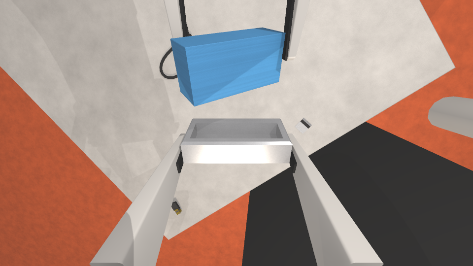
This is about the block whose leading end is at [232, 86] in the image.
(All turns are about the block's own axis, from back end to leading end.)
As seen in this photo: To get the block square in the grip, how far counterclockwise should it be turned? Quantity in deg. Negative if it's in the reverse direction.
-27
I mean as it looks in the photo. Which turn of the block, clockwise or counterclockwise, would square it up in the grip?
clockwise
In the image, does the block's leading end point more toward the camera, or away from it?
away
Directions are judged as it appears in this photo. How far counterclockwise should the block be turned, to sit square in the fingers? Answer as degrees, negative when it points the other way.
-27
